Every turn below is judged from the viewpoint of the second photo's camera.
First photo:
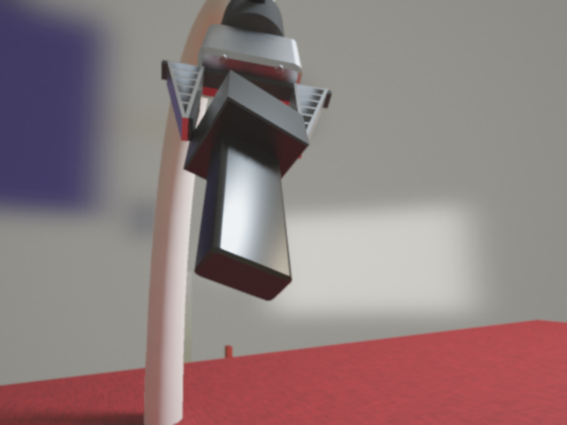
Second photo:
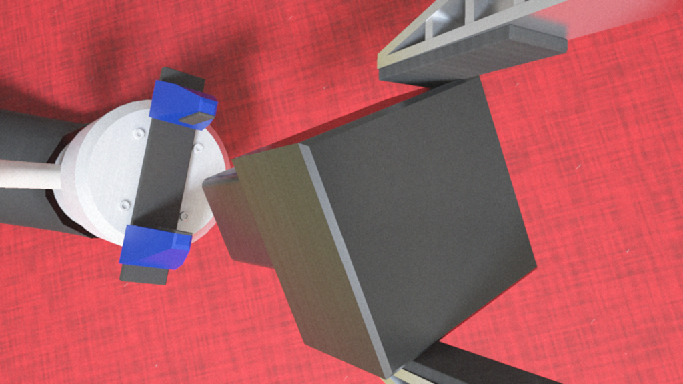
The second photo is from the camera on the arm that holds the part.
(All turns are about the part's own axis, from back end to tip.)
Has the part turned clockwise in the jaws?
No

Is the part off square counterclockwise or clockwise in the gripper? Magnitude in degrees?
Counterclockwise, 23.1 degrees
